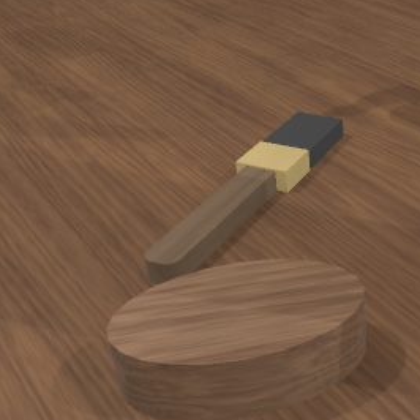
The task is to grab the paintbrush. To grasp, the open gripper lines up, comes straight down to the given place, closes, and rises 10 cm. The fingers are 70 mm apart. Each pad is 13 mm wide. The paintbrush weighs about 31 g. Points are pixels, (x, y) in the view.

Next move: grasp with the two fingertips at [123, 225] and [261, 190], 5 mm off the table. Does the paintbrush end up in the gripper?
No
